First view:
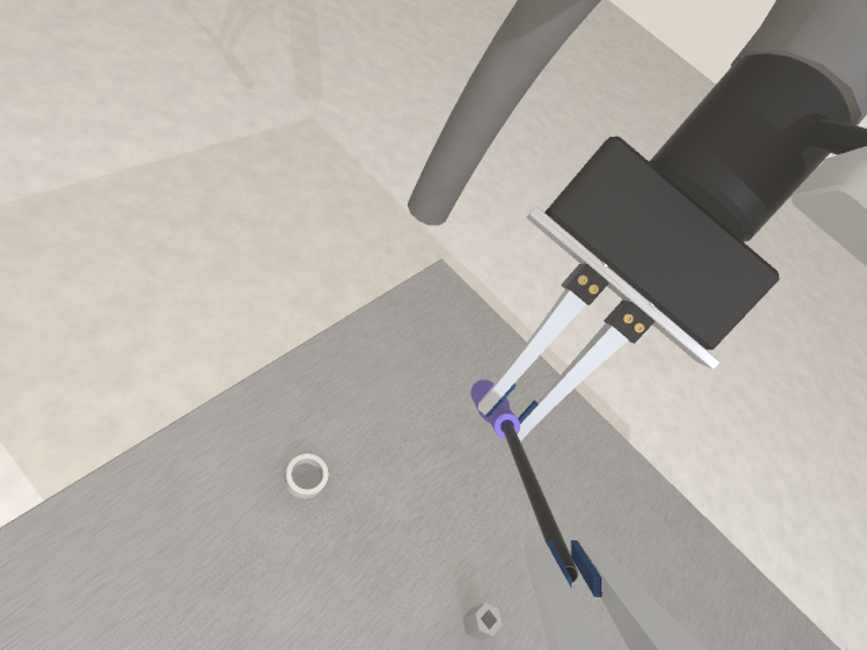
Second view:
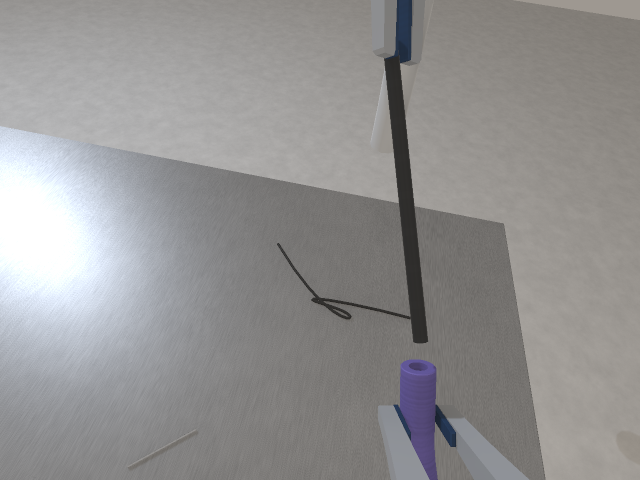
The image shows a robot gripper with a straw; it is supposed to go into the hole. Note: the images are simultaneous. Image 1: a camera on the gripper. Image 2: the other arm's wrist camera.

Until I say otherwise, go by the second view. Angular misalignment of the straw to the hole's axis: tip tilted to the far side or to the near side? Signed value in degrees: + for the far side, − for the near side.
-5

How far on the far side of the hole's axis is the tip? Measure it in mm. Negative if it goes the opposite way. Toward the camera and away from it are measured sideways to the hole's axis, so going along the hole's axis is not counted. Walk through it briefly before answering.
The second view: tip at x=420, y=341, hole at x=418, y=366
The first view: tip at x=509, y=430, hole at x=507, y=426
Let g be the gap along the axis, d the offset away from the second view's camera, and s the offset to the right in the second view
s ≈ 0.7 mm
In the second view it looks 10.1 mm out along the axis: 0.91 g + 0.42 d = 10.1
In the first view it looks -0.3 mm across the axis (right is positive): -1.0 d - 0.02 s = -0.3
Solving: g = 11.0 mm, d = 0.3 mm
So: 0.3

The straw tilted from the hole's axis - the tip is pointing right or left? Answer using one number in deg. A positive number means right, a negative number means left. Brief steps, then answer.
Tip at x=420, y=341
50 mm back along its center line: x=408, y=221
If it were straight, that would be at x=423, y=221
The difference has a component of 15.2 px left
At about 2.53 px/mm, that's 15.2 / 2.53 = 6.0 mm
Its back end leans asin(6.0 / 50) = 7° that way, so its tip points right
So: 7

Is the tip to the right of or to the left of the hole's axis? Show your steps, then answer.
Tip at x=420, y=341, hole at x=418, y=366
Gap along the axis ≈ 11.0 mm
Pushed straight in, it lands at x=420, y=366
Its miss has a component of 1.6 px right
Scale that way ≈ 2.47 px/mm
Offset = 1.6 / 2.47 = 0.6 mm
So: Right
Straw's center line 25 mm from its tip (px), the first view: x=516, y=448
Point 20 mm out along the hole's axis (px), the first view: x=512, y=434
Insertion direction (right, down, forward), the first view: [0.00, -0.02, 1.00]
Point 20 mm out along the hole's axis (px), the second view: x=419, y=320
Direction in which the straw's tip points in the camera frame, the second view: [0.11, 0.99, 0.02]
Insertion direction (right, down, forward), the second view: [0.01, 0.99, 0.13]
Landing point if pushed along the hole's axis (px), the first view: x=506, y=425
